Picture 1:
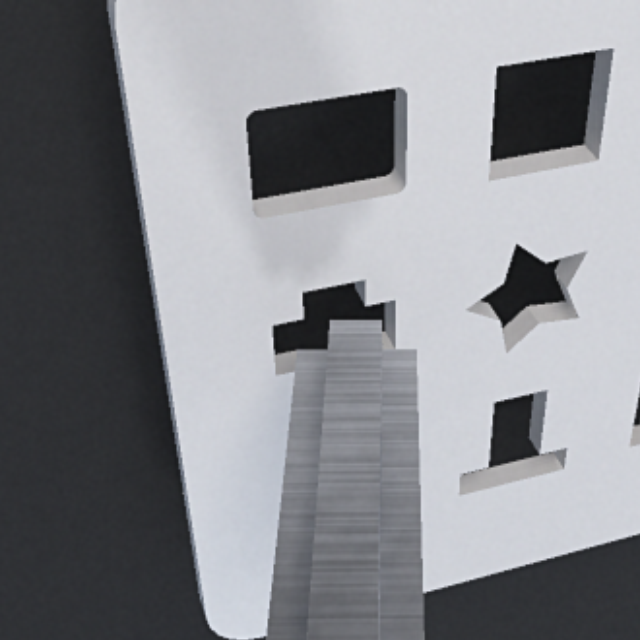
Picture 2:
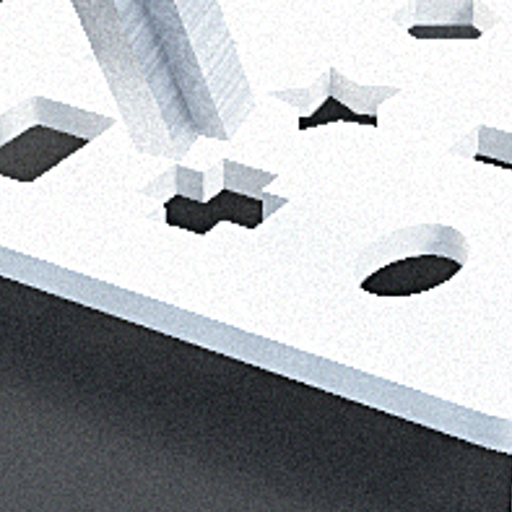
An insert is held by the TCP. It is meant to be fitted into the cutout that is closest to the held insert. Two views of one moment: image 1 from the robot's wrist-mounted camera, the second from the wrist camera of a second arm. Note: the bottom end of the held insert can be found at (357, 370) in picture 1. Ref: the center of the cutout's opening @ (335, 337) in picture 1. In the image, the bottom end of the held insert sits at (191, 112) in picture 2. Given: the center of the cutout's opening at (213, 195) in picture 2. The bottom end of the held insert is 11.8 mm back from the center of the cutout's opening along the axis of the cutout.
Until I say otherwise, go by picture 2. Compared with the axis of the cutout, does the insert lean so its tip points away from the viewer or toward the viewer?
away
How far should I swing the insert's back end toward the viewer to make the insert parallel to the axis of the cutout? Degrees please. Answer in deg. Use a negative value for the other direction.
-13
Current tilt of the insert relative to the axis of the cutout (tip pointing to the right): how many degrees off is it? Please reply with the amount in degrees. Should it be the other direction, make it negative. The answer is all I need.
16
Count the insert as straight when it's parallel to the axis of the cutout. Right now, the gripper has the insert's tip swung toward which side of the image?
Right
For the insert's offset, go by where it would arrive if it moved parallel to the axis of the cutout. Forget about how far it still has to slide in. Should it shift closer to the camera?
Yes
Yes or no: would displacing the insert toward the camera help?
Yes
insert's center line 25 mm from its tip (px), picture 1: (353, 479)
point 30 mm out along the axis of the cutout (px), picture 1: (402, 467)
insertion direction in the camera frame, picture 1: [-0.35, -0.66, 0.67]
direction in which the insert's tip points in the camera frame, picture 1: [-0.01, -0.62, 0.78]
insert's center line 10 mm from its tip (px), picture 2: (167, 55)
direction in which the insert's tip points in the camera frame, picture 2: [0.27, 0.53, 0.80]
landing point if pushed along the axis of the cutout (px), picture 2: (194, 191)
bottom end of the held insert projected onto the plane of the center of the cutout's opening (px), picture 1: (333, 323)
